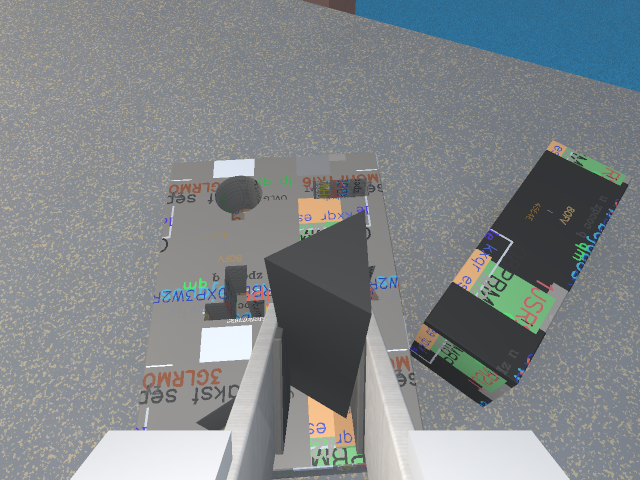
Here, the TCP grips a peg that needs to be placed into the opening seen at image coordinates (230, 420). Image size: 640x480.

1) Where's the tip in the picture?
(327, 385)

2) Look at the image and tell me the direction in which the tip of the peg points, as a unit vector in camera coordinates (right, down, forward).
[0.00, 0.54, 0.84]

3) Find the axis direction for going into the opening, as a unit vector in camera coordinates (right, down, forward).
[0.01, 0.52, 0.85]

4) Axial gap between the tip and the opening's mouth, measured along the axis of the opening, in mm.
Unclear when looking along the axis: probably 37 to 55 mm. A side view would settle it.

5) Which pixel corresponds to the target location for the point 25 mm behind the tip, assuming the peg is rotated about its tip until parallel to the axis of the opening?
(327, 358)

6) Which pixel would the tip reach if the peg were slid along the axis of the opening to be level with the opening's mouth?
(326, 414)

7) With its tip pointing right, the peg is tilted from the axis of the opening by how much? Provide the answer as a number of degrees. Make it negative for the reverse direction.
0

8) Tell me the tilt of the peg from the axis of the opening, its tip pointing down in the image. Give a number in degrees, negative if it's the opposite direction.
1

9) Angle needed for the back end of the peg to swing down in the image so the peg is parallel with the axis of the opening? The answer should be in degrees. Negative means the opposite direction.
1

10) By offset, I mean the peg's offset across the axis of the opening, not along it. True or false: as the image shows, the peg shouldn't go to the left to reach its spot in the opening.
False

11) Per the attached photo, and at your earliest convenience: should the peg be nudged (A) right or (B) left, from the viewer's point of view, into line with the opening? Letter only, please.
B

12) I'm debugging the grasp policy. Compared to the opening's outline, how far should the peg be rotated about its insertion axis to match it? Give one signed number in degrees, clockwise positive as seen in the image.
-4°

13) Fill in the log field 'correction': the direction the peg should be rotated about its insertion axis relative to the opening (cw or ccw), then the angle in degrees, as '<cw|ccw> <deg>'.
ccw 4

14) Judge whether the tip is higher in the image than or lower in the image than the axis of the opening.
higher

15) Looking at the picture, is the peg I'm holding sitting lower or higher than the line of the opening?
higher

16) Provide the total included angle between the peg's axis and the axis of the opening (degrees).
1
